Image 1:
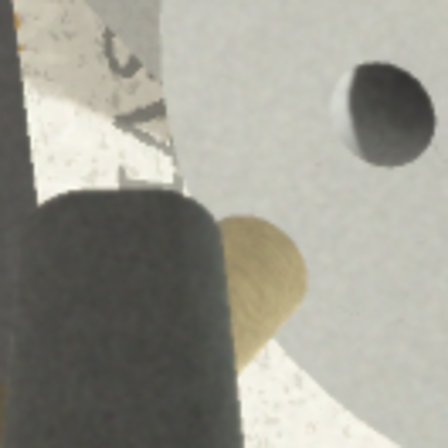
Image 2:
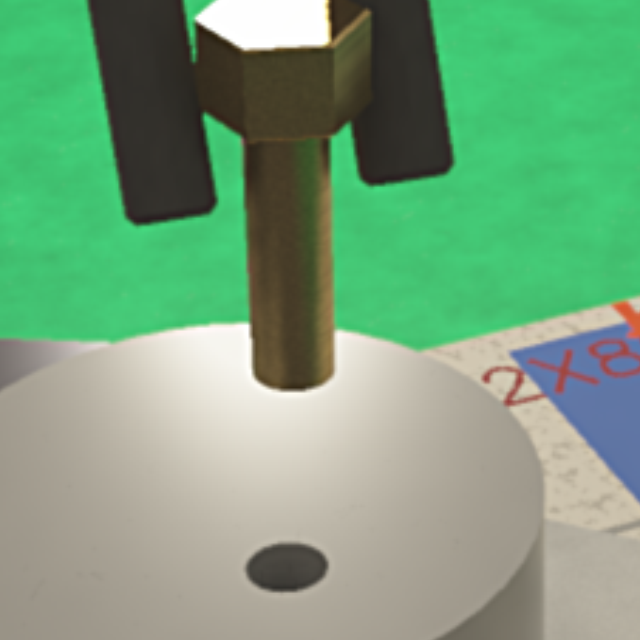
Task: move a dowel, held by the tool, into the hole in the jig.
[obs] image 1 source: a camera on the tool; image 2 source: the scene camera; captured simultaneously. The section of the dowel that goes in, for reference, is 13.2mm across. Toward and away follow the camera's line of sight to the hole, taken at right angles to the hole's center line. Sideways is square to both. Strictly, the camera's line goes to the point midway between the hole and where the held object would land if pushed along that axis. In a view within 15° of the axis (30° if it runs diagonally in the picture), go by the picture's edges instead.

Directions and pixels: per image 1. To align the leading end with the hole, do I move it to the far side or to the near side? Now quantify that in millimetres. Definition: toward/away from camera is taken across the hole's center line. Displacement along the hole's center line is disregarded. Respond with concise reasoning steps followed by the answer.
Image 1: leading end at (252, 269), hole at (382, 115)
Image 2: leading end at (293, 369), hole at (286, 567)
Let g be the gap along the axis, d the offset away from image 1's camera, and s the offset downward in image 1
s ≈ 2.1 mm
In image 1 it looks 21.6 mm out along the axis: 0.51 g + 0.86 d - 0.01 s = 21.6
In image 2 it looks 30.7 mm out along the axis: 0.8 g - 0.26 d + 0.54 s = 30.7
Solving: g = 37.8 mm, d = 2.7 mm
So: Near side, 2.7 mm

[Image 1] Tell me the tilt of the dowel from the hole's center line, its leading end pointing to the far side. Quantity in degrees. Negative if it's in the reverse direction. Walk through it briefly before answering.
Leading end at (252, 269)
10 mm back along its center line: (212, 311)
If it were straight, that would be at (213, 309)
The difference has a component of 1.8 px to the far side
At about 7.49 px/mm, that's 1.8 / 7.49 = 0.2 mm
Its tail end leans asin(0.2 / 10) = 1° that way, so its leading end points to the near side
So: -1

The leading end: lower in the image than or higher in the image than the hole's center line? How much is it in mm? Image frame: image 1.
Lower, 2.1 mm

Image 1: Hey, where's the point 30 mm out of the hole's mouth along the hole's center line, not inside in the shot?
(283, 212)

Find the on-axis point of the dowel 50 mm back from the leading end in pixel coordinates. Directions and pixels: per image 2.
(284, 76)

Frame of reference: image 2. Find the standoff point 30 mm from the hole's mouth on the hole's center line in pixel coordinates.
(275, 416)

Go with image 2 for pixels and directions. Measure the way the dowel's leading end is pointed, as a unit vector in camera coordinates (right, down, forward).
[0.02, 0.82, 0.57]

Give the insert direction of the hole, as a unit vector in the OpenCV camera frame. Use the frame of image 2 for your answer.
[0.05, 0.82, 0.57]

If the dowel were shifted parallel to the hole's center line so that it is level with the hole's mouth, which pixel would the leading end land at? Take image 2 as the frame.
(306, 563)

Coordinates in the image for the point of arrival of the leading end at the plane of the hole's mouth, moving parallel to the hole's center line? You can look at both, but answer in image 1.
(380, 140)

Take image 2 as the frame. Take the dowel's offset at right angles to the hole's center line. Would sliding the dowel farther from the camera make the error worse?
Yes

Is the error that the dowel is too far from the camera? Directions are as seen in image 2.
Yes
